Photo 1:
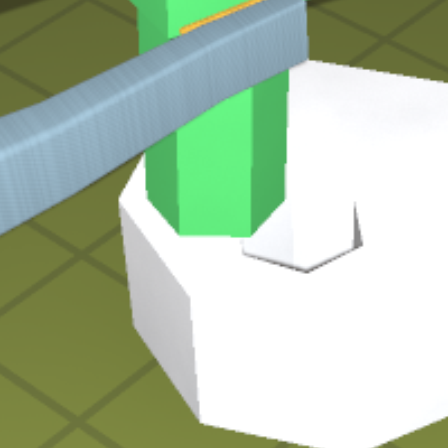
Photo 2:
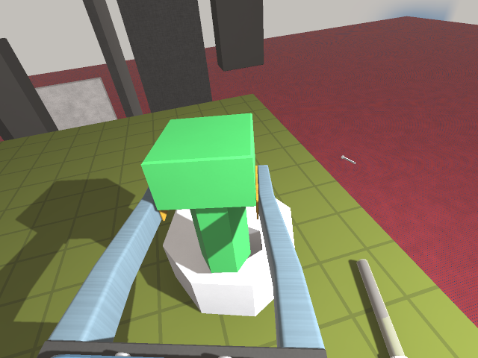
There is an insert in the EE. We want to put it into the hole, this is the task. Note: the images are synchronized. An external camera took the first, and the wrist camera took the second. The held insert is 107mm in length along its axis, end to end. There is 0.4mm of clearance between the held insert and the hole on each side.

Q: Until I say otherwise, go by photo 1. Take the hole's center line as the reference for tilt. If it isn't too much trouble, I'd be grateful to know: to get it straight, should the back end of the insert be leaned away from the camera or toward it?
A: Toward
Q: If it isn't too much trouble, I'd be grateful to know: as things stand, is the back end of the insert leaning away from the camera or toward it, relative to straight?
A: Away
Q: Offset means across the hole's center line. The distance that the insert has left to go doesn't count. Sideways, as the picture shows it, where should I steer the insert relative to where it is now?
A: Further right
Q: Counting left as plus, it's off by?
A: 24.1 mm
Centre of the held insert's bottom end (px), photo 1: (215, 199)
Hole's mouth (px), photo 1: (299, 227)
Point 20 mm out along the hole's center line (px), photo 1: (298, 173)
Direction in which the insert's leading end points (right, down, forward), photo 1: [-0.03, 0.67, 0.74]
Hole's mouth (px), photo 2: (241, 241)
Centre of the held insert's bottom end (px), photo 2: (226, 253)
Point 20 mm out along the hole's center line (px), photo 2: (240, 226)
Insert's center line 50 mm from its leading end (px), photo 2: (217, 207)
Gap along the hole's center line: 11.9 mm
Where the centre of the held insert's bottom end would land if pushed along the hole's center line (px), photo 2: (227, 262)
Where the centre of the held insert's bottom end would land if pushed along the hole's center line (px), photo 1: (217, 230)
